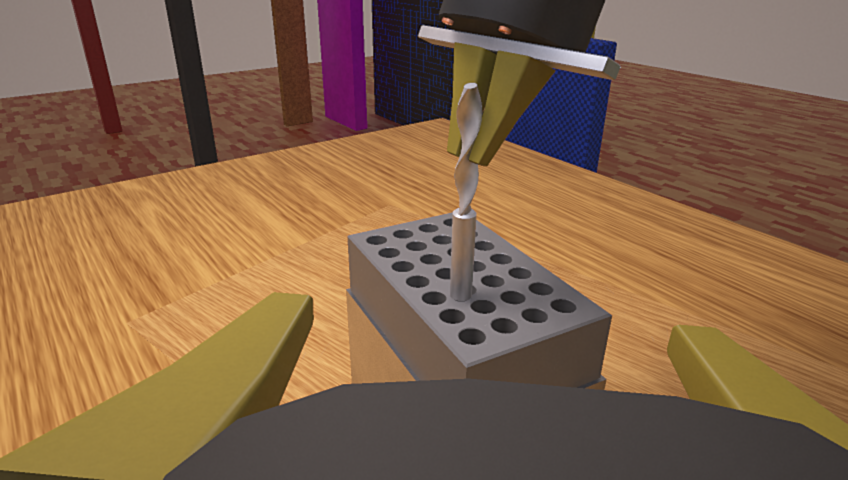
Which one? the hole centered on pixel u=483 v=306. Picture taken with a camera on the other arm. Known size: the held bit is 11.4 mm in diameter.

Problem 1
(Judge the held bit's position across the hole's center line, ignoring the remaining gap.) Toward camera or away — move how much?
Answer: 7 mm toward the camera.
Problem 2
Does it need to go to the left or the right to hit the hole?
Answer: right
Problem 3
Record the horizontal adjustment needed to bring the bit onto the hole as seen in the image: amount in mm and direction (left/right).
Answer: 12 mm right
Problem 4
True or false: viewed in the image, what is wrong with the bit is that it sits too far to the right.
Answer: False
